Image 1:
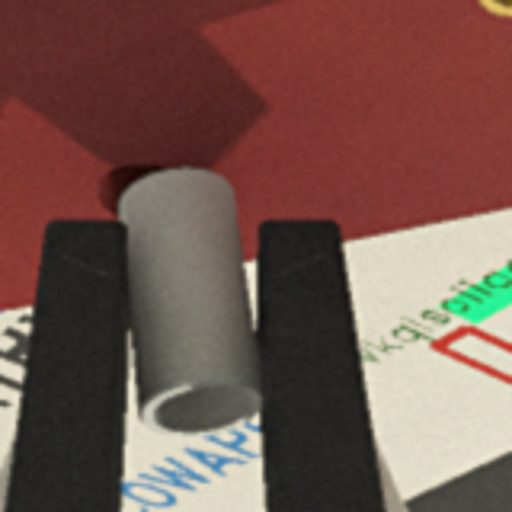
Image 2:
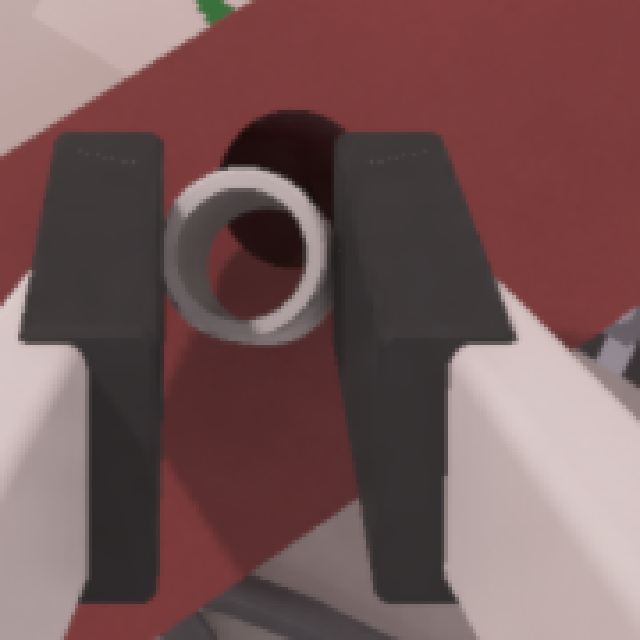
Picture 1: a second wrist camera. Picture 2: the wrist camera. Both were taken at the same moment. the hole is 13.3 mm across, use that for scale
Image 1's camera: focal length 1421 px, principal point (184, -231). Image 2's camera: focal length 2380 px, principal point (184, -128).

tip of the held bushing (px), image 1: (177, 201)
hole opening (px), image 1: (154, 198)
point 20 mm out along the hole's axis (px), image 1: (123, 369)
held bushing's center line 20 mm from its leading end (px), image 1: (199, 384)
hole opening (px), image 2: (295, 188)
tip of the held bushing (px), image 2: (266, 267)
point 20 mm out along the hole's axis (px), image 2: (344, 170)
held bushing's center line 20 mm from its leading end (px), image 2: (244, 255)
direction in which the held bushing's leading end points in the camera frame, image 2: [0.11, 0.20, 0.97]
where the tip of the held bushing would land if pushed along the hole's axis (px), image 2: (257, 269)
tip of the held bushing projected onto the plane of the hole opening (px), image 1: (182, 168)

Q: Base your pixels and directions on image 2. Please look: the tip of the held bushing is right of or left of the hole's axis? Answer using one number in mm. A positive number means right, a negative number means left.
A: -3.2

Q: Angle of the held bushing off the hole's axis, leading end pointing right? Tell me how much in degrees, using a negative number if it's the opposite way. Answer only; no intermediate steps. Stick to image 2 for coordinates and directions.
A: 14

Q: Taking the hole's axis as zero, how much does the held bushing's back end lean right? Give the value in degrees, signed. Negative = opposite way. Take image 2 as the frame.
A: -14

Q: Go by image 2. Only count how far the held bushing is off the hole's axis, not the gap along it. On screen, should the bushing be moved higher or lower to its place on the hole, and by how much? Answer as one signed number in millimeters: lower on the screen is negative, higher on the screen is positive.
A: +6.6 mm

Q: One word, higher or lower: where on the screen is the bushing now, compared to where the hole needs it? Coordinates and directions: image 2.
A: lower

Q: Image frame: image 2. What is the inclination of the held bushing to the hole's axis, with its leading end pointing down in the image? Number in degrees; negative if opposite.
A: 0

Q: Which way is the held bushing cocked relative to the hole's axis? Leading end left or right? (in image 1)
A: left

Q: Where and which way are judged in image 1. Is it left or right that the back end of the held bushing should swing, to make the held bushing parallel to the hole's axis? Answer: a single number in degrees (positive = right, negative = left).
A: -14
